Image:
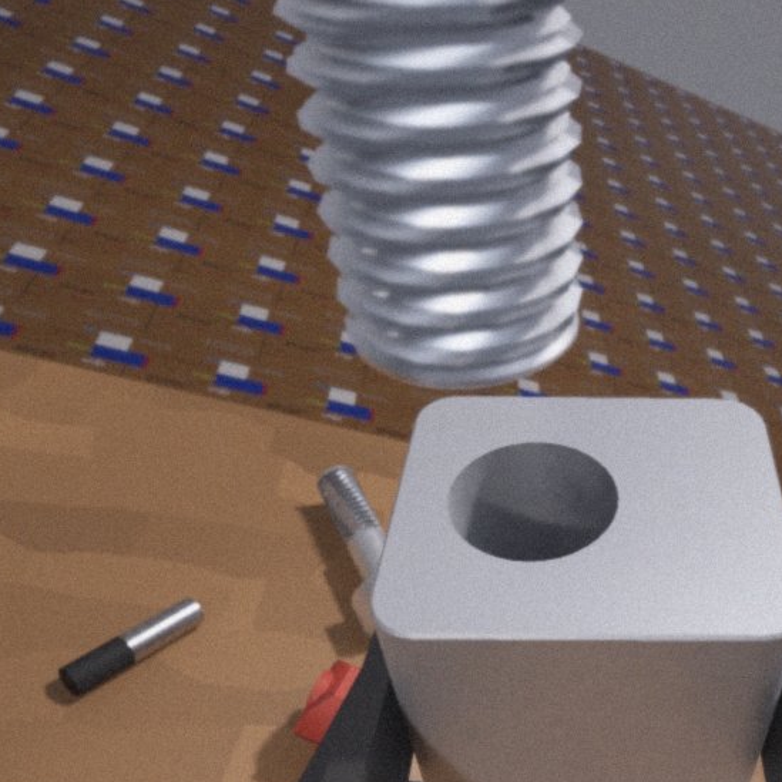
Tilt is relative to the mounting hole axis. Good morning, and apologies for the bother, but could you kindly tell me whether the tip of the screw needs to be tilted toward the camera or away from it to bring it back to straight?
Away

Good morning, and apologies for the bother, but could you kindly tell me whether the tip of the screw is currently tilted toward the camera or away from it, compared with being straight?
Toward

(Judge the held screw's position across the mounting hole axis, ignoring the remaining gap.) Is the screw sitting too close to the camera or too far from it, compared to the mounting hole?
Too close

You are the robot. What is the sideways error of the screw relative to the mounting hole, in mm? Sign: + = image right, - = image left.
-4 mm

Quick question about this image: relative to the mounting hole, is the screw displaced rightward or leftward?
It's displaced leftward.
